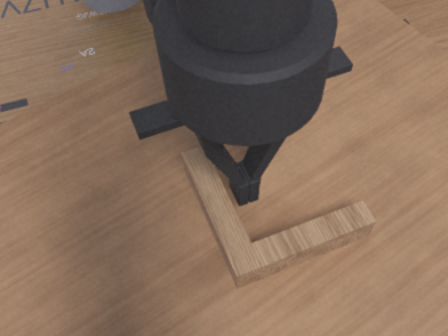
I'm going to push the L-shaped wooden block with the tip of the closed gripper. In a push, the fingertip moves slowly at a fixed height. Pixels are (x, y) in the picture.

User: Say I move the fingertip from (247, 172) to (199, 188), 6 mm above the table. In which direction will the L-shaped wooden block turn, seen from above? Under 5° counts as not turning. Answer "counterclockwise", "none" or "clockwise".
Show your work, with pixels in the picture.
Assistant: In the picture, it goes mostly left.
The center of mass is at (260, 225).
The push's line passes above the center of mass.
Pushing left, above the center of mass, turns it counterclockwise.
Answer: counterclockwise
